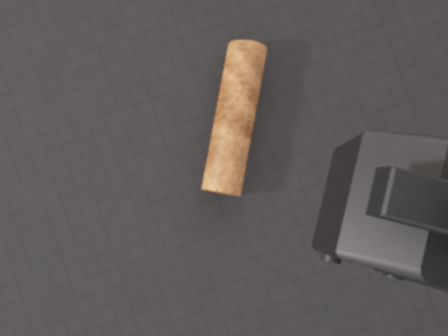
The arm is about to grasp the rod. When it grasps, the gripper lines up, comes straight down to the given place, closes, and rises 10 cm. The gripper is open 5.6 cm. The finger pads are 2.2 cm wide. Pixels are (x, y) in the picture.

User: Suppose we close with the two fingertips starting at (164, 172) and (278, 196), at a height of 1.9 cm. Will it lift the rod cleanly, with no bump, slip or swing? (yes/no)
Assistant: no
